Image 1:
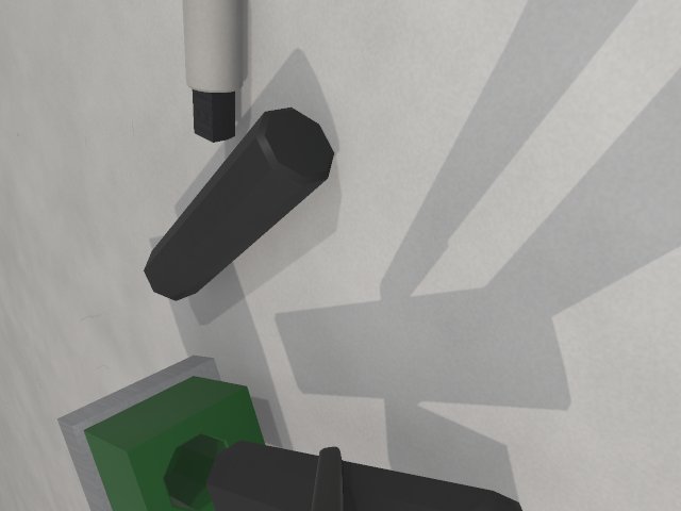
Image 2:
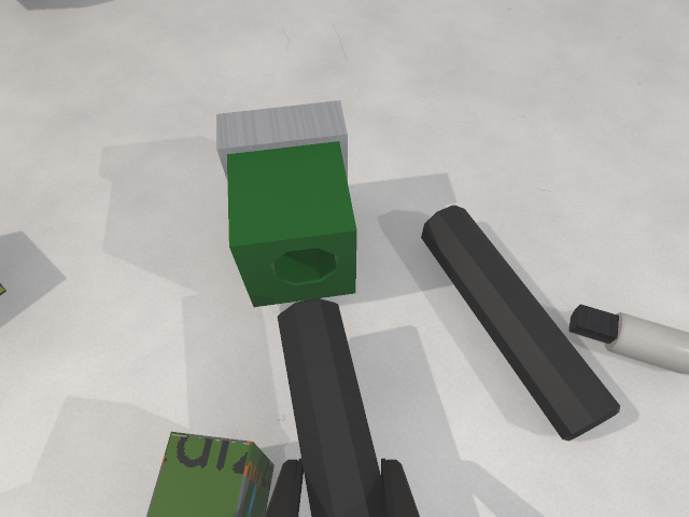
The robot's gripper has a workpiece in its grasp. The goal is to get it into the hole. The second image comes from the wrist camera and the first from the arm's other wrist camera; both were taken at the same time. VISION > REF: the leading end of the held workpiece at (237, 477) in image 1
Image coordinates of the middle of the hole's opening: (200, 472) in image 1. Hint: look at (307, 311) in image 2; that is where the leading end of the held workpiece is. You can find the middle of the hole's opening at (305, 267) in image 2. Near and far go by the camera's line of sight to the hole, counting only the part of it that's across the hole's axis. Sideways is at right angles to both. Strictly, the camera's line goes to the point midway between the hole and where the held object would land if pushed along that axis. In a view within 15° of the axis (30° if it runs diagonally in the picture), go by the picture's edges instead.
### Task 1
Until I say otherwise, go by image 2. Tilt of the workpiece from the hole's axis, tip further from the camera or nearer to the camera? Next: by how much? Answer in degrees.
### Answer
0 degrees
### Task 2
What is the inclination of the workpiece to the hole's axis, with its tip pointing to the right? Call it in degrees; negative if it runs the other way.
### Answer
-5
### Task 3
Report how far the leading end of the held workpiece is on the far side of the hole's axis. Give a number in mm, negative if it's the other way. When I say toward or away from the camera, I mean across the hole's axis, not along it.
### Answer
3.9
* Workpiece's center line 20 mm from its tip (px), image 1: (281, 490)
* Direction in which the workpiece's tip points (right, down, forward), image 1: [-0.64, 0.14, 0.76]
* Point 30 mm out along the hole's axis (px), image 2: (317, 368)
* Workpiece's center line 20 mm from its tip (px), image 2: (322, 380)
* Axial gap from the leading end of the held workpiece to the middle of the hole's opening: 12.1 mm
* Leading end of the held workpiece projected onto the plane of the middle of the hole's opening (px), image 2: (303, 274)
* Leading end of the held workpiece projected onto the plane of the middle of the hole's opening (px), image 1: (213, 467)
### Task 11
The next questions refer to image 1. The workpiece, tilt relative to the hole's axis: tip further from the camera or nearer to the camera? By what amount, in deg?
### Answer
4 degrees further
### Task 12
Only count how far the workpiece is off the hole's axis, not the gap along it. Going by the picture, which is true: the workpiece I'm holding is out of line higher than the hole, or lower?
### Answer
higher
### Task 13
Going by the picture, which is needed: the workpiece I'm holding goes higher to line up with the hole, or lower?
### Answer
lower
